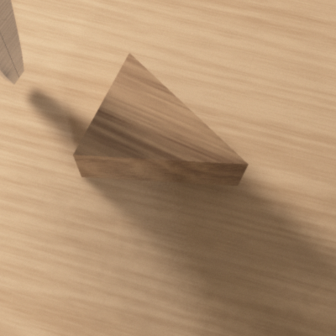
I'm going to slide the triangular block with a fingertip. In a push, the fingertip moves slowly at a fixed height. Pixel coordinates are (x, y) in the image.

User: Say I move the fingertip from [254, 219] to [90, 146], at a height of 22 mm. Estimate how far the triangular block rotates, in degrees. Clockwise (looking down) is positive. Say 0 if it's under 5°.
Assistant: 15

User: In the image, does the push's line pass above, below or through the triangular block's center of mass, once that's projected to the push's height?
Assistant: Below it

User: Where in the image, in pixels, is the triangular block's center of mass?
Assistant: [149, 135]

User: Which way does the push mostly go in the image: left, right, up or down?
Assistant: left
